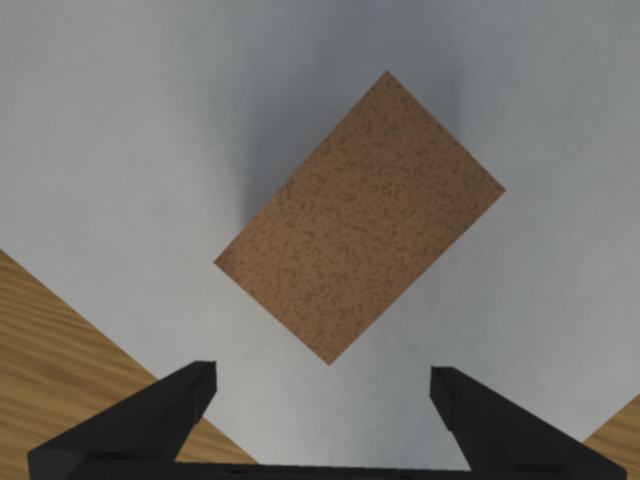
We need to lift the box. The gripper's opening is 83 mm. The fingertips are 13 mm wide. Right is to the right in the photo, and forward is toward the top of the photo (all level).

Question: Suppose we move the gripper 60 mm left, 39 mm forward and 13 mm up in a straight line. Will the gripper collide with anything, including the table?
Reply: No
